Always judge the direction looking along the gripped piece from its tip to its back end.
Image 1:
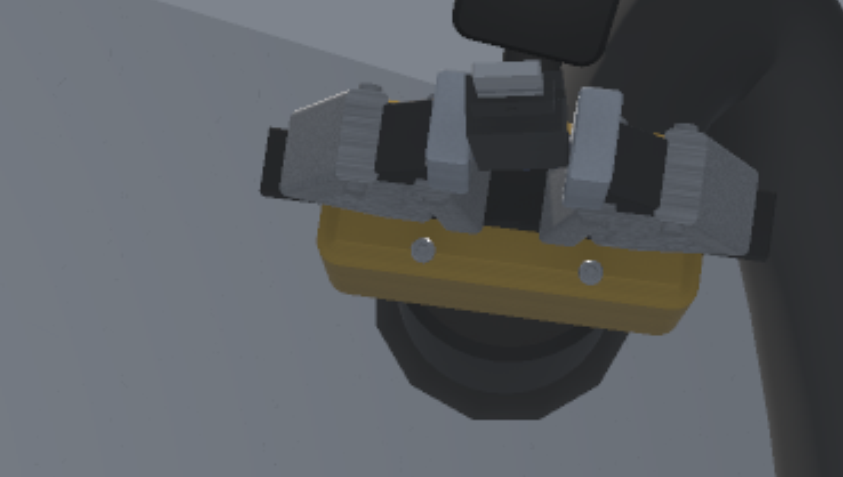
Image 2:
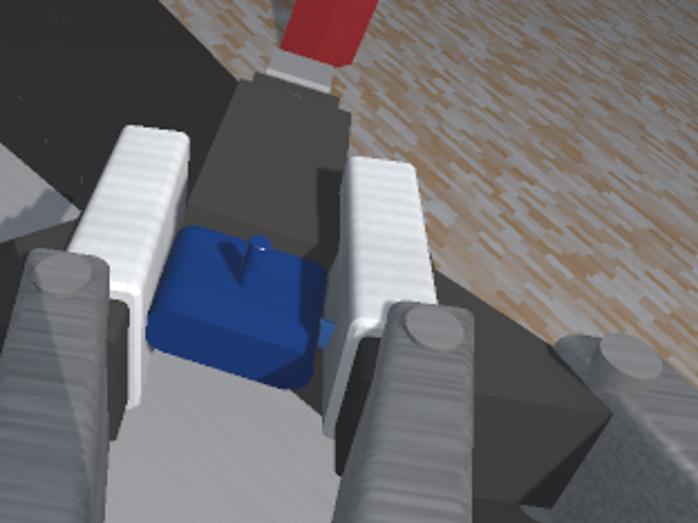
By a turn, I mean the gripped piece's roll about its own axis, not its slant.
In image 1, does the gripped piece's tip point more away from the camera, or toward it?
Toward
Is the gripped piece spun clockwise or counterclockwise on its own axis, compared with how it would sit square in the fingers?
Counterclockwise
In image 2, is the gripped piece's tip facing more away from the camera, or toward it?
Away
